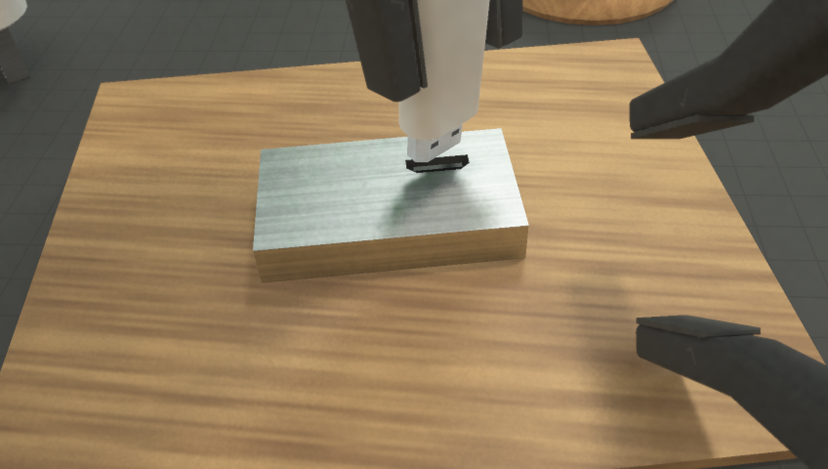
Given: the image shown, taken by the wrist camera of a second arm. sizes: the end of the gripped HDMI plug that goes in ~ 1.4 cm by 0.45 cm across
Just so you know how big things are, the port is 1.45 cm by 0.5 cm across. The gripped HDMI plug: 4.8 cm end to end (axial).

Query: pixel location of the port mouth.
x=437, y=164
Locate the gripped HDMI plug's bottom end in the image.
x=437, y=147
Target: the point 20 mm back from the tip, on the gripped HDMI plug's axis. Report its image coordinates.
x=441, y=75
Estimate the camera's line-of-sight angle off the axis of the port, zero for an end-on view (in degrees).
50
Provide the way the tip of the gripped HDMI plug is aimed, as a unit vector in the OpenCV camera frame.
[-0.02, 0.65, 0.76]
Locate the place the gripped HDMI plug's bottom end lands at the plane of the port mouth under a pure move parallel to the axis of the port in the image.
x=437, y=164
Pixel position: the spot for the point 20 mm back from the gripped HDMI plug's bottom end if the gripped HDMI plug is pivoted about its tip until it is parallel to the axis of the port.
x=435, y=71
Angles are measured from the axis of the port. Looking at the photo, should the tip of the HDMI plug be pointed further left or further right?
It should be pointed further right.
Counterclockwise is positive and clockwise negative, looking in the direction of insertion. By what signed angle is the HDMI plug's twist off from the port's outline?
+36°
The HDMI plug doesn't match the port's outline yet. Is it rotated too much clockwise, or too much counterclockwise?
It's rotated too much counterclockwise.
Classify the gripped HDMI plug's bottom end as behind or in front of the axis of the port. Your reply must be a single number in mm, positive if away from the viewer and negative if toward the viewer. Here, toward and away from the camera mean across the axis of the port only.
0
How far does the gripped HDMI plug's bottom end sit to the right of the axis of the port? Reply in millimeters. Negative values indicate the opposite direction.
0
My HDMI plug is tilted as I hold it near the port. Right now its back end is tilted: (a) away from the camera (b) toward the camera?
b
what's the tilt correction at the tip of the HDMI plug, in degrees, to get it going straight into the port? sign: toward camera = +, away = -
+4°
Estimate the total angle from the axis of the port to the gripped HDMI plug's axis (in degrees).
5
